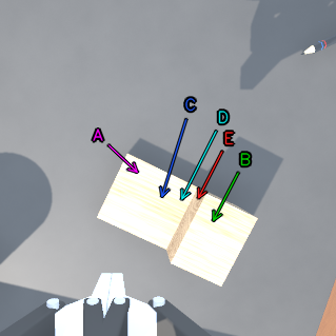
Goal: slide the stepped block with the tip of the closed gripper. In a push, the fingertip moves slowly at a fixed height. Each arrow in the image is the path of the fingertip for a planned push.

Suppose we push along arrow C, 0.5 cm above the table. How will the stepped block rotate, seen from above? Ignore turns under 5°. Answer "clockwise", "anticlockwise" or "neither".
anticlockwise
